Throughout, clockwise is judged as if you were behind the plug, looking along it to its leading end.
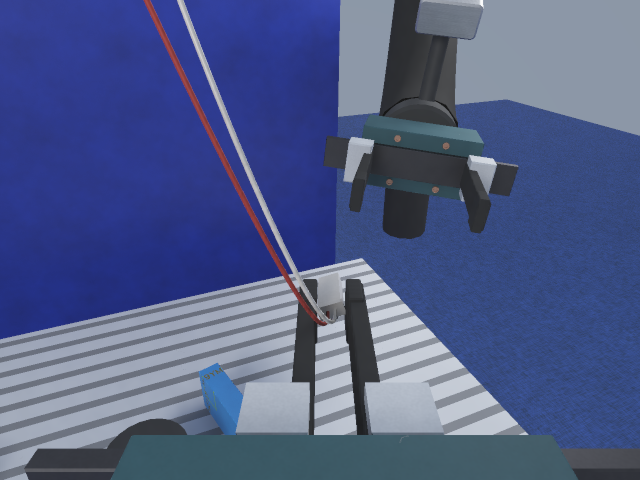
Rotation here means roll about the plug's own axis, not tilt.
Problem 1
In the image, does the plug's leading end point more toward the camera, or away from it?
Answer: Away

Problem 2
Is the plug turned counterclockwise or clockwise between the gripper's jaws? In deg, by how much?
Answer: Counterclockwise, 18.2°

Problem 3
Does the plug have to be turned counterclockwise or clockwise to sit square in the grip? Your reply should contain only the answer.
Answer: Clockwise
